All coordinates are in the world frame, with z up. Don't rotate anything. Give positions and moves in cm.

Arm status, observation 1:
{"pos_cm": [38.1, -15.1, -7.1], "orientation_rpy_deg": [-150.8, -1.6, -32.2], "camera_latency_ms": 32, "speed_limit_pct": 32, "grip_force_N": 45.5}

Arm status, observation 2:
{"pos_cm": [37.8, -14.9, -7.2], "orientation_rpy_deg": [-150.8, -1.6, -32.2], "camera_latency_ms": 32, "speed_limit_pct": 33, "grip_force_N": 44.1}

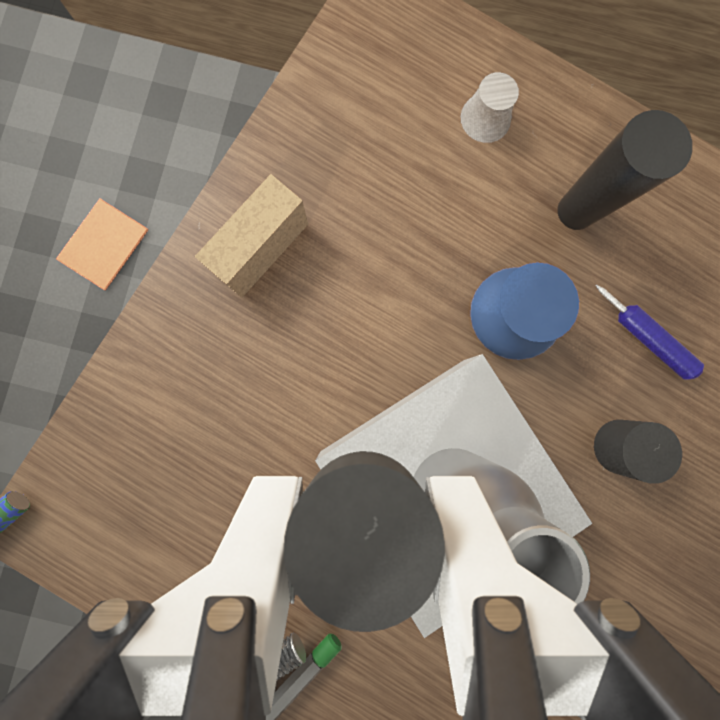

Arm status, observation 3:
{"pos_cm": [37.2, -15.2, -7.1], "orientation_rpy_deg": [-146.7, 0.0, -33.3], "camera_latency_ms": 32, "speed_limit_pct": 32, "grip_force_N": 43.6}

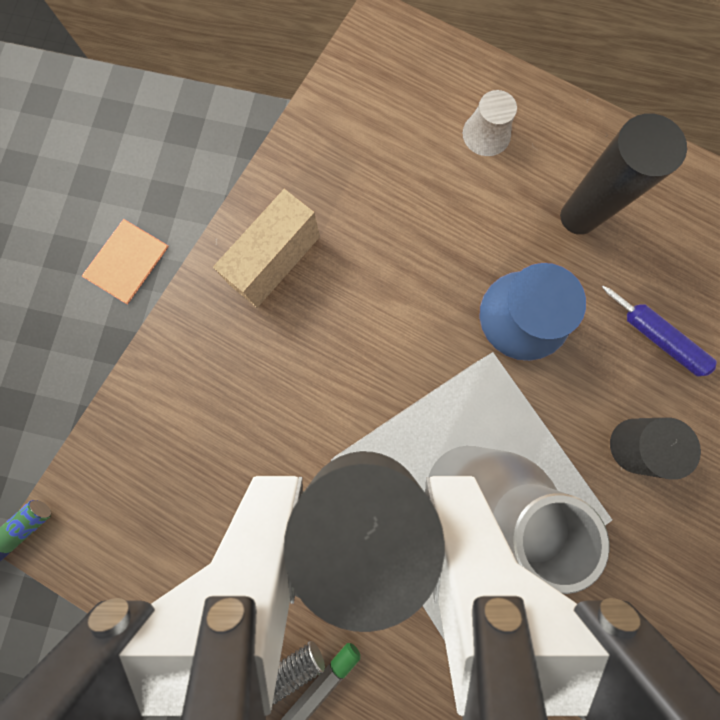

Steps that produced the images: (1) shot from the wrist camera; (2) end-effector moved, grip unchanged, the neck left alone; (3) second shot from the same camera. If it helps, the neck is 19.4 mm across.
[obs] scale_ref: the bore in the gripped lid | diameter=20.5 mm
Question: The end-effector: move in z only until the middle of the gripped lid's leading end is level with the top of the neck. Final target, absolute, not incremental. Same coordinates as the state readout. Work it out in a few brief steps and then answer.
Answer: Now at [37.2, -15.2, -7.1]
Move by [0.0, 0.0, -0.2]
x: 37.2 + 0.0 = 37.2
y: -15.2 + 0.0 = -15.2
z: -7.1 - 0.2 = -7.3
Answer: [37.2, -15.2, -7.3]

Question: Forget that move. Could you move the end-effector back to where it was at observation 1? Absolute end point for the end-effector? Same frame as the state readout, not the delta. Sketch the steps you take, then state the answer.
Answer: Now at [37.2, -15.2, -7.1]
Move by [0.9, 0.1, 0.0]
x: 37.2 + 0.9 = 38.1
y: -15.2 + 0.1 = -15.1
z: -7.1 + 0.0 = -7.1
Answer: [38.1, -15.1, -7.1]

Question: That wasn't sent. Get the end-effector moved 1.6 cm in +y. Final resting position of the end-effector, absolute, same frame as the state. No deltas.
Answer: [37.2, -13.6, -7.1]
